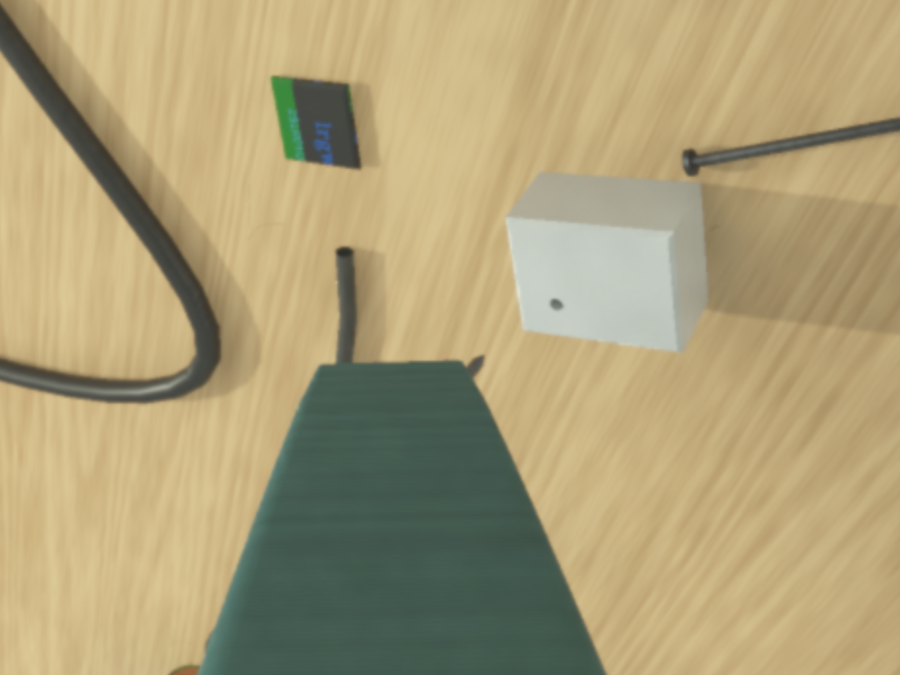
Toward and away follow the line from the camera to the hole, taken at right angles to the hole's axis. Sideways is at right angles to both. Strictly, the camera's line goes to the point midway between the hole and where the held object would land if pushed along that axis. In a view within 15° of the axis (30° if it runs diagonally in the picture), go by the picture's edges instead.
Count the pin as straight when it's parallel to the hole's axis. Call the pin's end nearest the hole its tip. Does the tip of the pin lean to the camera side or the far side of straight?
It leans to the far side, by 15.6°.

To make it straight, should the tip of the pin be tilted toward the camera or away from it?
The tip should be tilted 15.6° toward the camera.

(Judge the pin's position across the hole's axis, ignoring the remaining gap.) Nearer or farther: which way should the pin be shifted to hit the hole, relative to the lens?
Farther

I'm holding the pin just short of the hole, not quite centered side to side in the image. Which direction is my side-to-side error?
Leftward.

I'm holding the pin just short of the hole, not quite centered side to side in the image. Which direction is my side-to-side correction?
Rightward.

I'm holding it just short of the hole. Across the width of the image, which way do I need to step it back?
To the right.
